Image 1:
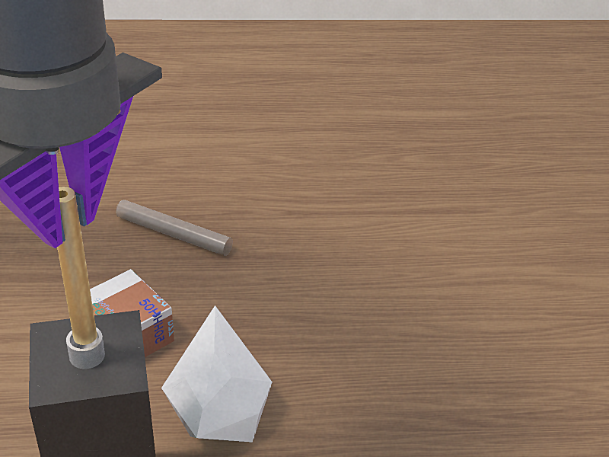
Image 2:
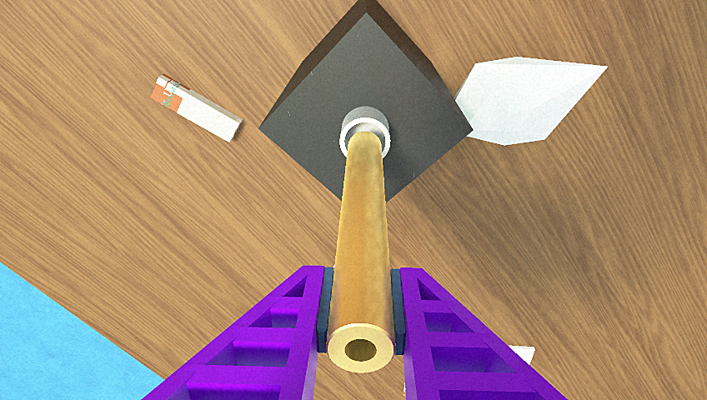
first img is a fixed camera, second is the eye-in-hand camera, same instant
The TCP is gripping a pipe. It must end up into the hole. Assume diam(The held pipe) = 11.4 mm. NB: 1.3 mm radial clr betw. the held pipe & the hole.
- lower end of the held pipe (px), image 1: (85, 336)
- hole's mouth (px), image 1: (84, 338)
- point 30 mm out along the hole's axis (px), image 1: (76, 293)
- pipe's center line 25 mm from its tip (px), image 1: (79, 299)
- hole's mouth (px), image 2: (365, 142)
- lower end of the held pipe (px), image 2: (364, 147)
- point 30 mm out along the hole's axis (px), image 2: (364, 181)
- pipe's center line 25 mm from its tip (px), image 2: (364, 179)
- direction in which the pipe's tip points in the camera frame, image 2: [0.02, -0.49, 0.87]
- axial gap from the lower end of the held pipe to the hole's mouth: 1.9 mm
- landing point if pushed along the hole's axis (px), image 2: (364, 144)
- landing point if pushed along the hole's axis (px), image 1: (85, 339)
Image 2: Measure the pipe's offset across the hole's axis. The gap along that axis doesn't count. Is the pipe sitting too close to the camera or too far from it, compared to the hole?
Too far
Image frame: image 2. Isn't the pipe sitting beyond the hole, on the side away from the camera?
Yes
